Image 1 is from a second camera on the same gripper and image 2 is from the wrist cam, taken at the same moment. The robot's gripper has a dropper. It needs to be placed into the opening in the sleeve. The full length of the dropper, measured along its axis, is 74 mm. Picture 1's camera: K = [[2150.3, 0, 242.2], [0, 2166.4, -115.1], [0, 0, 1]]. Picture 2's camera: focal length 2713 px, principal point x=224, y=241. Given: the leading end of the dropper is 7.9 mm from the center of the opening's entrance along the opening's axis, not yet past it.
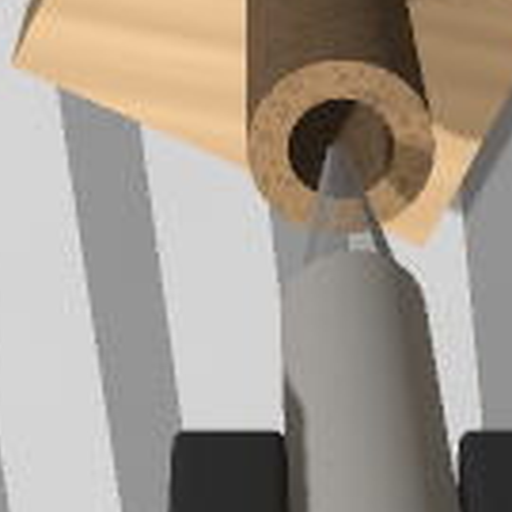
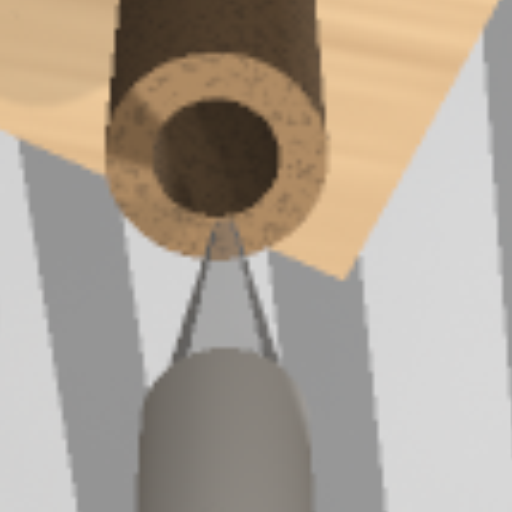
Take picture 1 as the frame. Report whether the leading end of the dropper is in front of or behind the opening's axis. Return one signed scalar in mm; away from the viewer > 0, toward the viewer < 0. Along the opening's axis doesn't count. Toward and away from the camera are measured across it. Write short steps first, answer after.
Picture 1: tip at x=337, y=153, opening at x=341, y=148
Picture 2: tip at x=224, y=229, opening at x=216, y=158
Let g be the gap along the axis, d the offset away from picture 1's camera, and s the offset to the right in picture 1
s ≈ -0.4 mm
In picture 1 it looks 0.4 mm out along the axis: 0.41 g + 0.91 d = 0.4
In picture 2 it looks 6.0 mm out along the axis: 0.4 g - 0.91 d + 0.11 s = 6.0
Solving: g = 8.0 mm, d = -3.1 mm
=> -3.1
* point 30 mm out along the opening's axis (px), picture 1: x=355, y=288
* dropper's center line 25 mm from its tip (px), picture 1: x=349, y=272
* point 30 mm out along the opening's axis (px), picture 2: x=214, y=318
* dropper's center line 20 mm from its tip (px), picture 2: x=224, y=341
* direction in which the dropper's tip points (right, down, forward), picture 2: [0.00, -0.43, 0.90]
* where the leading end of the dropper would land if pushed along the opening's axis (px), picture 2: x=224, y=190
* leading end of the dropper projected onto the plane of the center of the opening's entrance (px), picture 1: x=334, y=121

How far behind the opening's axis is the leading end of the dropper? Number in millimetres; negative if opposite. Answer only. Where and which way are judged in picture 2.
3.0

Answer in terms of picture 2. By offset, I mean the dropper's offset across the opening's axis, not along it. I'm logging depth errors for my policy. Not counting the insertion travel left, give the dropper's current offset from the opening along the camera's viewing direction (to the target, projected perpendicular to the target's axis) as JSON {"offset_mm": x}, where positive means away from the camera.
{"offset_mm": 3.0}
